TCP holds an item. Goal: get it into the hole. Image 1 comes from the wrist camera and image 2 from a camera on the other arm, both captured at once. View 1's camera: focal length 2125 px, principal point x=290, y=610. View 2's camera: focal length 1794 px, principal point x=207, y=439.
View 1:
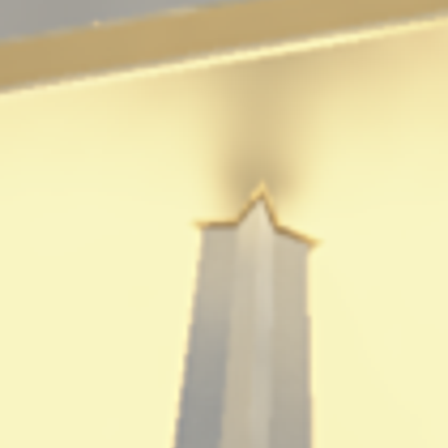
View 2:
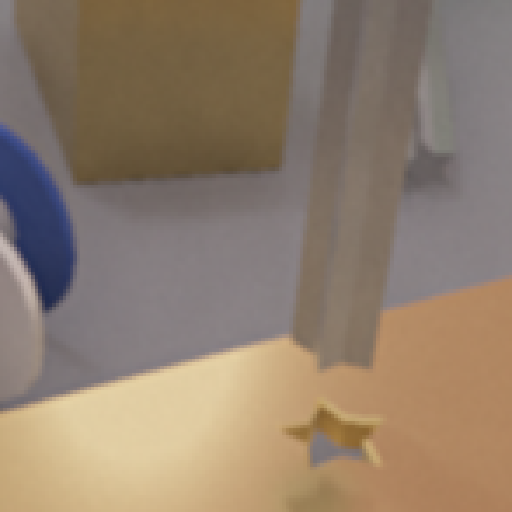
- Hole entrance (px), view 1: x=253, y=253
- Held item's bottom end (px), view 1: x=252, y=254
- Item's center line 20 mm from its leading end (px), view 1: x=248, y=335
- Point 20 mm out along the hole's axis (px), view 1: x=248, y=328
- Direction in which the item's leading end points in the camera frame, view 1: [0.00, -0.44, 0.90]
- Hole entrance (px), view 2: x=333, y=434
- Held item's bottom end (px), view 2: x=336, y=348
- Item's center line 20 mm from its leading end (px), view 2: x=363, y=167
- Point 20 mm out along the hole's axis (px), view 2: x=359, y=263
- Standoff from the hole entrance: 8.7 mm
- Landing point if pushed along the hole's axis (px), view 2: x=326, y=419
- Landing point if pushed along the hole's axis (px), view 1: x=254, y=224

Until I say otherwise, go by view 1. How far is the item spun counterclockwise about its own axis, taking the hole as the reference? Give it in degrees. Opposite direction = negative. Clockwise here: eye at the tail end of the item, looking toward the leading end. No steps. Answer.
0

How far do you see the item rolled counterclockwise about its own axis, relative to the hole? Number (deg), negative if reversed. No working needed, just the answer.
0

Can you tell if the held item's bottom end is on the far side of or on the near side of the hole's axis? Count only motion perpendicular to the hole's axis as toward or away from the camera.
Near side

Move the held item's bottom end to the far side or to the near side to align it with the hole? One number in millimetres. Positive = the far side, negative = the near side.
2.4

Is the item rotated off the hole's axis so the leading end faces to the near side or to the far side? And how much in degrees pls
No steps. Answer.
0 degrees

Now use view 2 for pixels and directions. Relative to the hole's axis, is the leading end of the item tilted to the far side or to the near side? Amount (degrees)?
0 degrees
